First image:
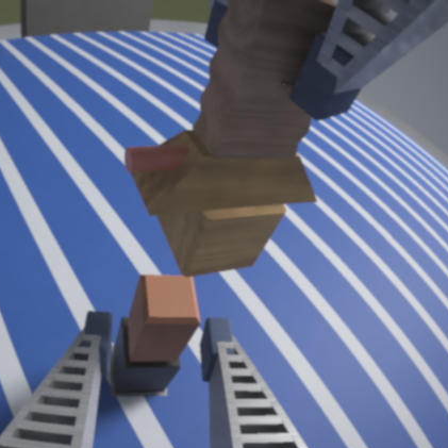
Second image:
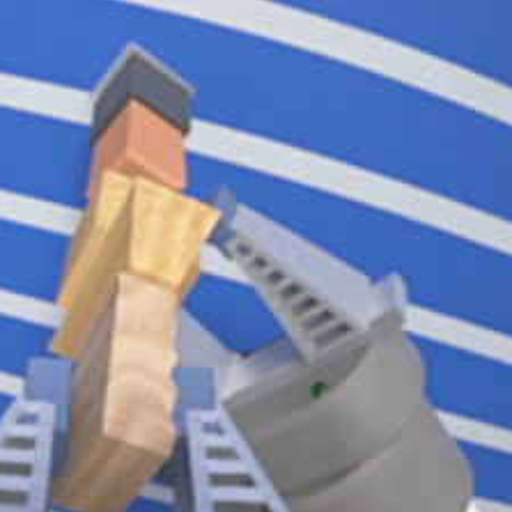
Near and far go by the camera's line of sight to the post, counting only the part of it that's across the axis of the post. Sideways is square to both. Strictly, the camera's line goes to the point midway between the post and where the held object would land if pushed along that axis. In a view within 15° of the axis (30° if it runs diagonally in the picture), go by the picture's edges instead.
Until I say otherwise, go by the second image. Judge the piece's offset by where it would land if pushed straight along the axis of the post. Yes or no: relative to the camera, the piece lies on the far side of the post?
No
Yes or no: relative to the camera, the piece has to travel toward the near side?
No
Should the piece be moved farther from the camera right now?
Yes
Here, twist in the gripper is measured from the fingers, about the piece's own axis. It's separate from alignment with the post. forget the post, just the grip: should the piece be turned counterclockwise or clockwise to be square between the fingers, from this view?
counterclockwise
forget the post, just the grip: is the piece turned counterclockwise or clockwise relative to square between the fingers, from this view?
clockwise
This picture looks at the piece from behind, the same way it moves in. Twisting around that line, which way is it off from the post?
Counterclockwise.
